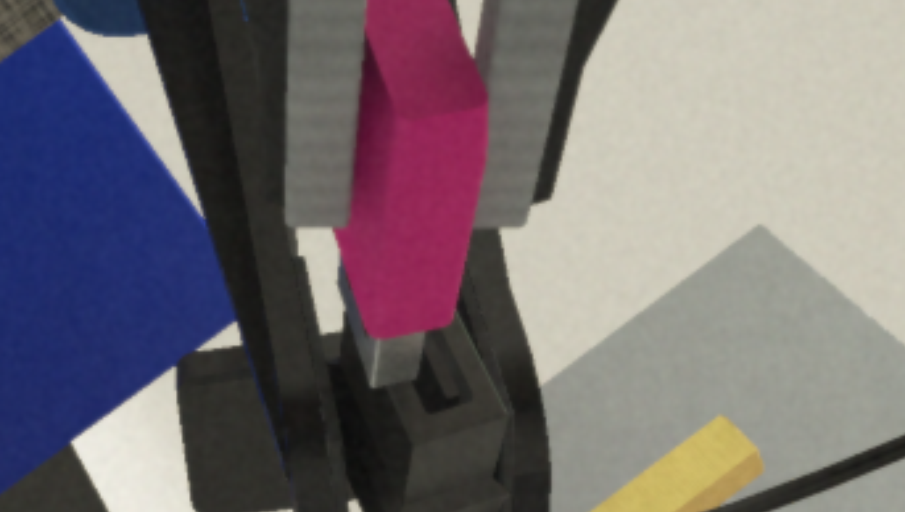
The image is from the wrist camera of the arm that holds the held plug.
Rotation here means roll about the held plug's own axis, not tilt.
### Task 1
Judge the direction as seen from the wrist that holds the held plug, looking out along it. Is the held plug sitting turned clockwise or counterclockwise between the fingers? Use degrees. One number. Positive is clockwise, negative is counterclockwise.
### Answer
-14

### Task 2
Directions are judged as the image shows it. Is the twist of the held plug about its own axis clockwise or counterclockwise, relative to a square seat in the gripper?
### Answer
Counterclockwise

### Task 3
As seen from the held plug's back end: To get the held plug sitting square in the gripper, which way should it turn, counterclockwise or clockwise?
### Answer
Clockwise

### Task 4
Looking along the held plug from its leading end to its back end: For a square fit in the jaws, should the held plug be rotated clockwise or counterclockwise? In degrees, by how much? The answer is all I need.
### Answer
Counterclockwise, 14 degrees
